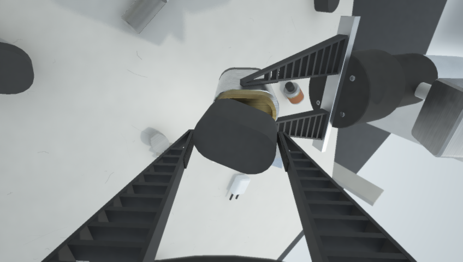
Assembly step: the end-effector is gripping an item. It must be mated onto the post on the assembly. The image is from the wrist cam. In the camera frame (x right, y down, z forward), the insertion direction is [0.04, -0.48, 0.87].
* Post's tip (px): (245, 116)
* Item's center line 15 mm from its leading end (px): (236, 137)
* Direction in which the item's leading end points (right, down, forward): [0.23, -0.49, 0.84]
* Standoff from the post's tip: 14.9 mm
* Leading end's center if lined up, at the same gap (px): (246, 125)
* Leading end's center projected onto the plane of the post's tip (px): (241, 115)
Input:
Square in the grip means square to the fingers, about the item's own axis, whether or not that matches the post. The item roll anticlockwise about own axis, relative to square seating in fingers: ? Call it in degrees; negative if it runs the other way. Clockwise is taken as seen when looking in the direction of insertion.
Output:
-17.2
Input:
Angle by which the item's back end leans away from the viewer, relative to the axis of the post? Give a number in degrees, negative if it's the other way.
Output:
0.5
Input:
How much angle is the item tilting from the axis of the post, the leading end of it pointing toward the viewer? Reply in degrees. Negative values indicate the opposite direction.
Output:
0.5
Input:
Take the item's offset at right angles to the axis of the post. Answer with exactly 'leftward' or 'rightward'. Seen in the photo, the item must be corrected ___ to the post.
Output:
rightward
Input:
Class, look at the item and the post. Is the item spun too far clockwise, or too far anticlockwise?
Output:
clockwise
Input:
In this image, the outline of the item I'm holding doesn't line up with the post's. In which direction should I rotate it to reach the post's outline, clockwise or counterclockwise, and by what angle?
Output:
Counterclockwise, 17.3°.
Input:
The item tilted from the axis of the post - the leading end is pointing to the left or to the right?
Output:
Right
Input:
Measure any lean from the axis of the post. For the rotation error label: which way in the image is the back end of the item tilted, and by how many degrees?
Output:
Left, 10.8°
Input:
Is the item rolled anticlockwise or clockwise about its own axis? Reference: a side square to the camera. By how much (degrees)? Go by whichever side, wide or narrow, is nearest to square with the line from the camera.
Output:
0.7° clockwise
